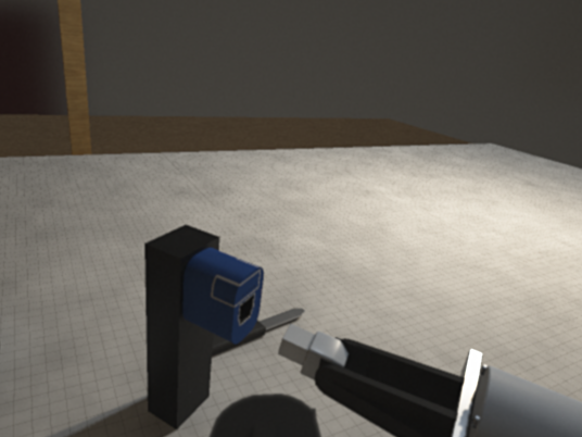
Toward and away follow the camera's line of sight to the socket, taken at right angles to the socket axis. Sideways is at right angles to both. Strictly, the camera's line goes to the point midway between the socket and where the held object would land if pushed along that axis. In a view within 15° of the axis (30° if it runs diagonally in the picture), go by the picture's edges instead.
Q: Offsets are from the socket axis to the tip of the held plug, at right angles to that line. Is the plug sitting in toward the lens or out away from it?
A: out
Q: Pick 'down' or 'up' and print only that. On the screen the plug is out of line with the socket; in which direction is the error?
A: down
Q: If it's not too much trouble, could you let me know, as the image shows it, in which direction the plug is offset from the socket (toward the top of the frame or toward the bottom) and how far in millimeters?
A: Toward the bottom of the frame, 6 mm
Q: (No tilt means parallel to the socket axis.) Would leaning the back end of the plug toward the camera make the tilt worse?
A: No
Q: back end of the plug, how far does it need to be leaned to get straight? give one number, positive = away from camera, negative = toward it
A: -11.3°
